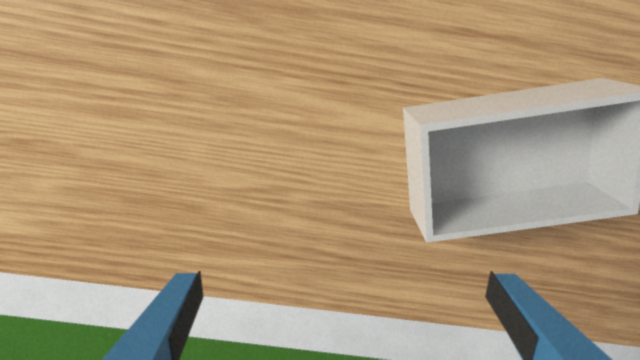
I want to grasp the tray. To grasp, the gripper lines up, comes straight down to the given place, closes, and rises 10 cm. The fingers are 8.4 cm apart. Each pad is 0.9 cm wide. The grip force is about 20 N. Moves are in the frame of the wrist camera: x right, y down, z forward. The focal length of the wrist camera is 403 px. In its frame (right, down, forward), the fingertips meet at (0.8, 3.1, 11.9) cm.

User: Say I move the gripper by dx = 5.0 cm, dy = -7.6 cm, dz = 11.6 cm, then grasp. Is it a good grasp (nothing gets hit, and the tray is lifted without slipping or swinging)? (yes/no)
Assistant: no
